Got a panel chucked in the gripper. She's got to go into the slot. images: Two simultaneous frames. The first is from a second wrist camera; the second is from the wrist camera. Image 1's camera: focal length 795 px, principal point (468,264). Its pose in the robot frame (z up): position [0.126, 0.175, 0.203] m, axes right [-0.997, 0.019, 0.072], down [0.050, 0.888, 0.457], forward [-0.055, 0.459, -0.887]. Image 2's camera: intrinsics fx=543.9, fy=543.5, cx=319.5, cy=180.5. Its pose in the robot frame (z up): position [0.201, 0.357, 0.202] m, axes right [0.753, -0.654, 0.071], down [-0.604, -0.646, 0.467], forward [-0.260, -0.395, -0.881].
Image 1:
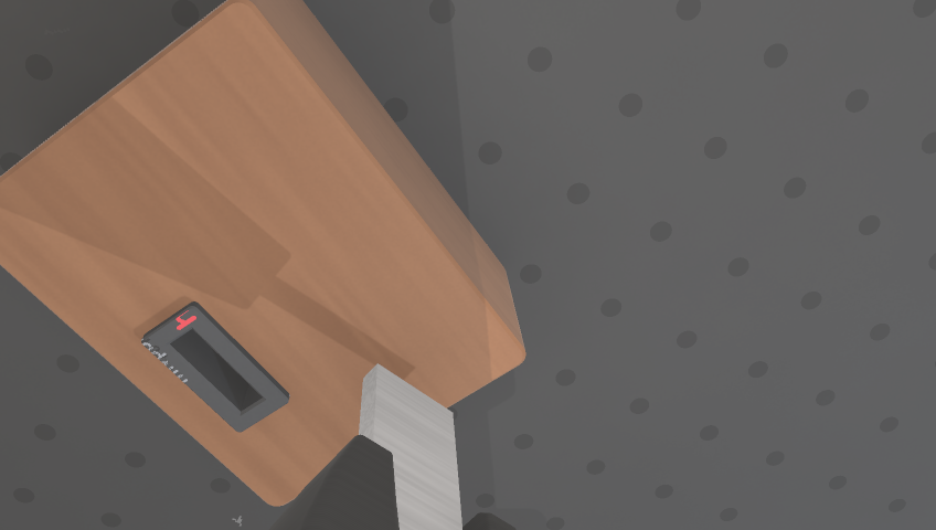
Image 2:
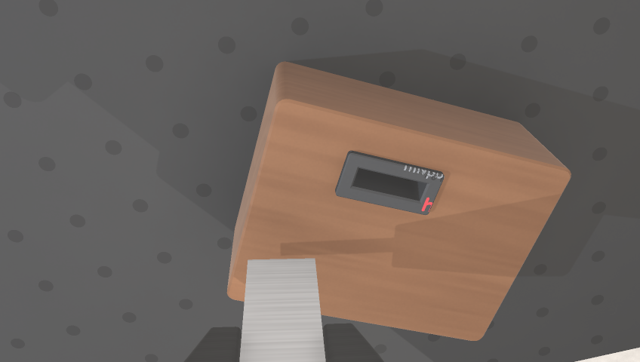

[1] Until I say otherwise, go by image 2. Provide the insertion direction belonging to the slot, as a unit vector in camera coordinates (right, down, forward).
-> [-0.07, -0.47, 0.88]
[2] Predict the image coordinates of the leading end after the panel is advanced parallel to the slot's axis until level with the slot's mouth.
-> (281,253)
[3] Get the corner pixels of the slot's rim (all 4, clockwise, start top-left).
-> (359,168), (427,184), (420,202), (352,187)
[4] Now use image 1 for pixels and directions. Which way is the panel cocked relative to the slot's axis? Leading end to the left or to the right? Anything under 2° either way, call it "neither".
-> neither
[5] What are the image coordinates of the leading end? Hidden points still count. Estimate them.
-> (408,395)
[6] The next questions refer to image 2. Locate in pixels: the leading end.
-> (281,265)
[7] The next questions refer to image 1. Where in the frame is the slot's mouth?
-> (216,373)
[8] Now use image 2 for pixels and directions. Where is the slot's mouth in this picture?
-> (390,185)
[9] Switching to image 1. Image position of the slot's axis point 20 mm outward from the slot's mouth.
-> (195,431)
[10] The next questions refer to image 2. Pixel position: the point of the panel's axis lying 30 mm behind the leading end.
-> (282,331)
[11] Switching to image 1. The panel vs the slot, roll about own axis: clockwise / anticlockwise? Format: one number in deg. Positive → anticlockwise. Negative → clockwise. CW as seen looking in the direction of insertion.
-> 14.7
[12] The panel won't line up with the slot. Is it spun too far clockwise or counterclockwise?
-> It's spun 14.7° too far counterclockwise.
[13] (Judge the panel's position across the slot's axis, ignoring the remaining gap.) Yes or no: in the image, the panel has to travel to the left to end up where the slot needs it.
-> Yes
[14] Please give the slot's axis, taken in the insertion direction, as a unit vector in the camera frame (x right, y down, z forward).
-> [-0.07, -0.46, 0.89]
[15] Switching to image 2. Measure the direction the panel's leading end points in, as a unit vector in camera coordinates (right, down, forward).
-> [-0.07, -0.46, 0.88]
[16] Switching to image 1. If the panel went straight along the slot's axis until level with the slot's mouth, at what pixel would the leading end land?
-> (408,378)
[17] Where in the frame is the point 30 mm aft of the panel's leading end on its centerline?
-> (409,493)
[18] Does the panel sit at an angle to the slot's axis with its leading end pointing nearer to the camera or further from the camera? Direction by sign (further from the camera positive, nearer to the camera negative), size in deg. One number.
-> -0.3
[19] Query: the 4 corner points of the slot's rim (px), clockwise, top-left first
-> (168,345), (191,330), (262,399), (240,413)
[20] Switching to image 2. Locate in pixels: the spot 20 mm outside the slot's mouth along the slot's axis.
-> (403,220)
